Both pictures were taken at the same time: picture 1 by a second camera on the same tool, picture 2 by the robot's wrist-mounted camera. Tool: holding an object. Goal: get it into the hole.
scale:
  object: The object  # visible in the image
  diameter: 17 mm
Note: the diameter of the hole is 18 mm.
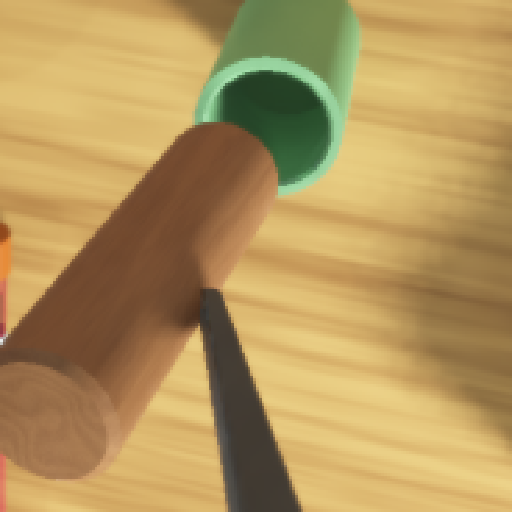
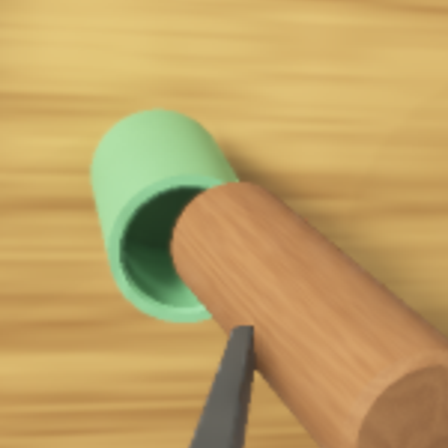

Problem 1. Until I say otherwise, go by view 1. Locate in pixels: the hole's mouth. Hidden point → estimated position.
(267, 128)
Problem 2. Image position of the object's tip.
(223, 174)
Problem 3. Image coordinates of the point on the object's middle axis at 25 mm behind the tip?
(162, 256)
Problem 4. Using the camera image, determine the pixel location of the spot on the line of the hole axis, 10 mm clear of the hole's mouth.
(257, 158)
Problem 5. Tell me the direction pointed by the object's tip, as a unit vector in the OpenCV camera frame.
[0.37, -0.48, 0.80]
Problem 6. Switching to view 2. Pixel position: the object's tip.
(231, 240)
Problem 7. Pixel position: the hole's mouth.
(188, 250)
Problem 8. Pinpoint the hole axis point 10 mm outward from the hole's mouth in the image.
(197, 274)
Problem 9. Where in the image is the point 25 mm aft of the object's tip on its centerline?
(295, 304)
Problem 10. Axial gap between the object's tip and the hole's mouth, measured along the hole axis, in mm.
8 mm
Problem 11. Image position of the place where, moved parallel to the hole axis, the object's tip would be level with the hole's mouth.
(221, 221)
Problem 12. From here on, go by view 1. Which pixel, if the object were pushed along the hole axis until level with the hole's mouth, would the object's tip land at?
(232, 149)
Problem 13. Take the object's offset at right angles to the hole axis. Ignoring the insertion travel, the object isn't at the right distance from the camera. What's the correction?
Bring it closer to the camera.
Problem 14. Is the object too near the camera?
No
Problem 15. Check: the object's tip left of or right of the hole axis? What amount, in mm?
4 mm left
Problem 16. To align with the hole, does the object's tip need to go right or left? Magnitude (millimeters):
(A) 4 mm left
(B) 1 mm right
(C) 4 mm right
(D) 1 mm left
C
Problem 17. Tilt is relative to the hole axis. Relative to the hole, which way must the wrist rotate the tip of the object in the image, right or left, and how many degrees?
Left, 8 degrees
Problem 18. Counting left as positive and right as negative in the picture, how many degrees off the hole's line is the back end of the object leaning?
8°
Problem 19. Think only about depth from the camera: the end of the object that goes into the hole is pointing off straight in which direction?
Toward the camera
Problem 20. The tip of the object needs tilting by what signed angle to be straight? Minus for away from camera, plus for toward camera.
-2°
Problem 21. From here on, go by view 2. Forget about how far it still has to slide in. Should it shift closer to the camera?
No
